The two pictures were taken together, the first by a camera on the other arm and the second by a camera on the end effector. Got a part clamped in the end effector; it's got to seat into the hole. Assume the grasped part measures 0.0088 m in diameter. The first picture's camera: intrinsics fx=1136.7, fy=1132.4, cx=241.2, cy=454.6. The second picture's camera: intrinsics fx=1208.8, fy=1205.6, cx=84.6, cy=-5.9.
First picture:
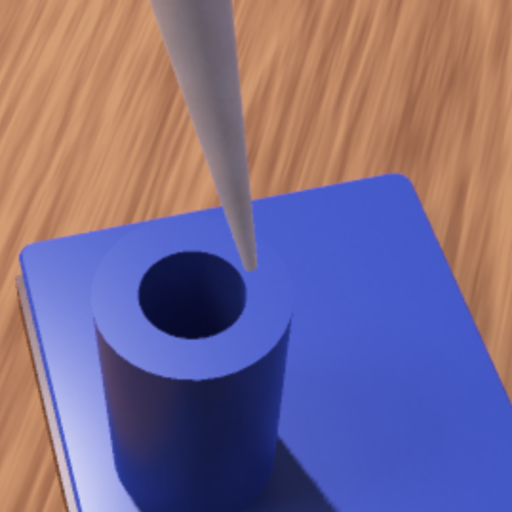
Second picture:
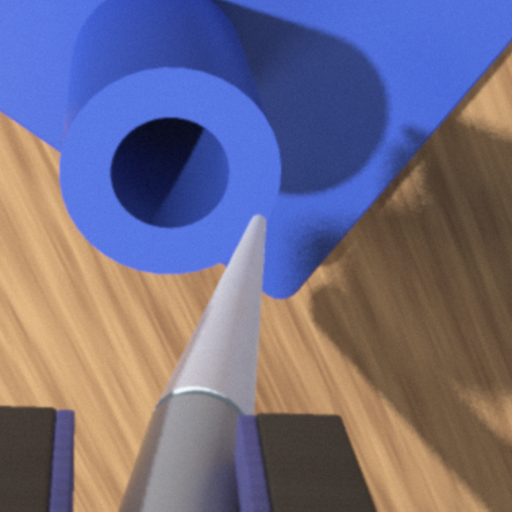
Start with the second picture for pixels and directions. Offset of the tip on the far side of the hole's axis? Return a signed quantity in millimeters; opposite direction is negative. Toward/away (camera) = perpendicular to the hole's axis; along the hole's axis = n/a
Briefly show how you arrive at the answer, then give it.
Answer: The second picture: tip at (258, 221), hole at (169, 173)
The first picture: tip at (250, 266), hole at (192, 294)
Let g be the gap along the axis, d the offset away from the second picture's camera, and s the offset to the right in the second picture
s ≈ 9.6 mm
In the second picture it looks 6.7 mm out along the axis: 0.38 g + 0.92 d - 0.07 s = 6.7
In the first picture it looks 3.5 mm out along the axis: 0.59 g - 0.71 d - 0.38 s = 3.5
Solving: g = 14.5 mm, d = 2.0 mm
Answer: 2.0
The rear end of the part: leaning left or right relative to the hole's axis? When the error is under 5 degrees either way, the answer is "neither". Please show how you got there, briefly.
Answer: Tip at (258, 221)
50 mm back along its center line: (183, 494)
If it were straight, that would be at (334, 494)
The difference has a component of 147.6 px left
At about 12.9 px/mm, that's 147.6 / 12.9 = 11.4 mm
Its rear end leans asin(11.4 / 50) = 13° that way, so its tip points right
Answer: left
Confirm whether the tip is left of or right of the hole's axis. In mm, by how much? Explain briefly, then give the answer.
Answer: Tip at (258, 221), hole at (169, 173)
Gap along the axis ≈ 14.6 mm
Pushed straight in, it lands at (245, 174)
Its miss has a component of 74.4 px right
Scale that way ≈ 7.78 px/mm
Offset = 74.4 / 7.78 = 9.6 mm
Answer: right, 9.6 mm
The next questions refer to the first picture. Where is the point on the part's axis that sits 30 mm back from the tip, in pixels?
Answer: (206, 67)
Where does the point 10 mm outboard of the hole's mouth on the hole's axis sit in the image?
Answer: (192, 249)
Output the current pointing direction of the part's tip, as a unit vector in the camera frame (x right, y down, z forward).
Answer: [0.16, 0.57, 0.80]
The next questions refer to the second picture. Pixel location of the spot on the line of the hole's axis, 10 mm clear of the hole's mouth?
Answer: (173, 204)
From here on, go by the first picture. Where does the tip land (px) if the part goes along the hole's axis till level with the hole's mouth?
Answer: (246, 330)
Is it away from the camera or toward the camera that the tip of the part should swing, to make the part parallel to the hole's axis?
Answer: away
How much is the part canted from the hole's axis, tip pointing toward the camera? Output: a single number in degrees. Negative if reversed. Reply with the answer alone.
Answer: 7
